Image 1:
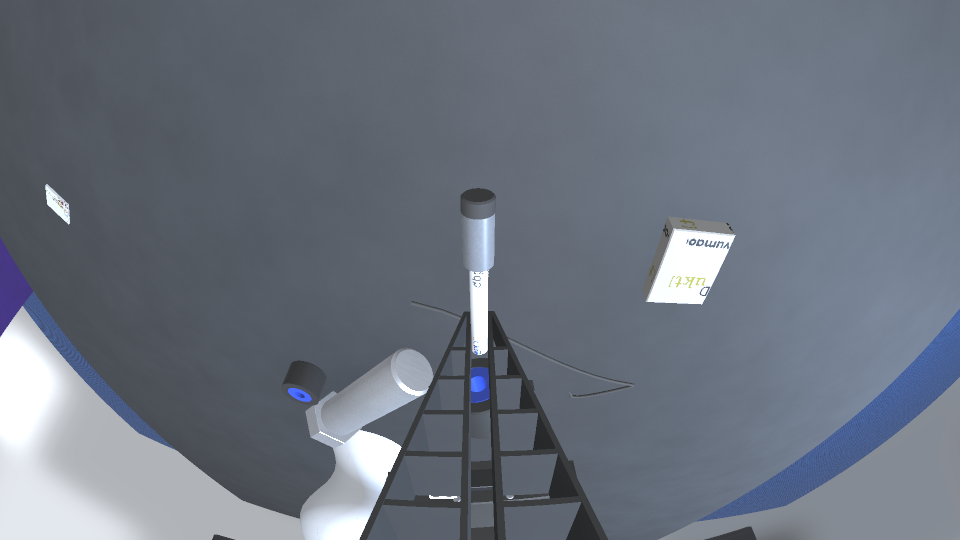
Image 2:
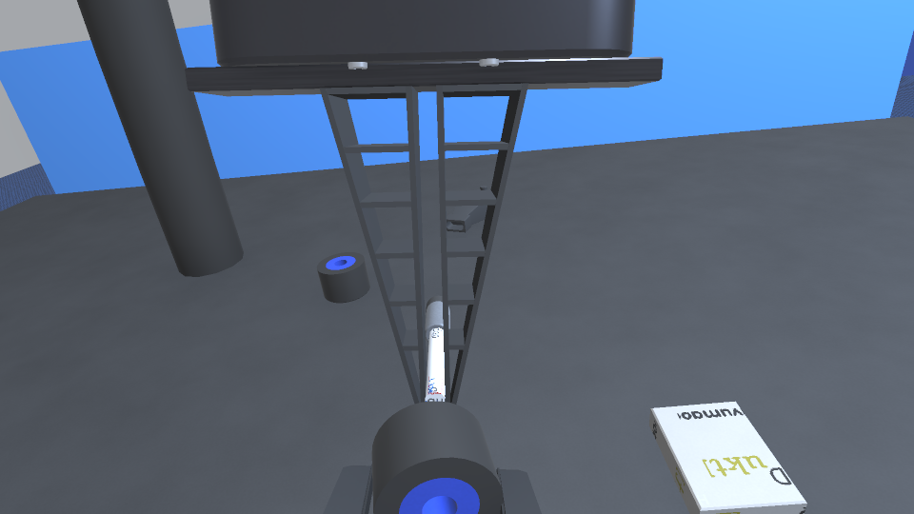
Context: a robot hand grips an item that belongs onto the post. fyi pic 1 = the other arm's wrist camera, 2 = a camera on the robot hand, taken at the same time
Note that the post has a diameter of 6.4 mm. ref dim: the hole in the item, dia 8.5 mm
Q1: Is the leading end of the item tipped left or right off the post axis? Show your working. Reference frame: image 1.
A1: Leading end at (477, 384)
20 mm back along its center line: (484, 408)
If it were straight, that would be at (477, 409)
The difference has a component of 6.6 px right
At about 2.14 px/mm, that's 6.6 / 2.14 = 3.1 mm
Its tail end leans asin(3.1 / 20) = 9° that way, so its leading end points left
Answer: left
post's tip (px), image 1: (479, 348)
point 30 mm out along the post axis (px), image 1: (480, 392)
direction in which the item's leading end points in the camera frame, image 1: [-0.15, -0.79, -0.60]
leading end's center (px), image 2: (428, 446)
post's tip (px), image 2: (435, 400)
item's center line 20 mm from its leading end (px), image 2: (438, 504)
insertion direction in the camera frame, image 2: [0.00, -0.37, 0.93]
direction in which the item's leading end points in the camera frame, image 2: [-0.16, -0.36, 0.92]
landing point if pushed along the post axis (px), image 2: (431, 397)
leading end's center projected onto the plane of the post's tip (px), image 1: (476, 350)

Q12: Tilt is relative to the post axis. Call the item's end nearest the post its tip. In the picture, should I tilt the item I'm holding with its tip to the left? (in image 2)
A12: No

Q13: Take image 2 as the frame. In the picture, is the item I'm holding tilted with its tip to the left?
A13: Yes
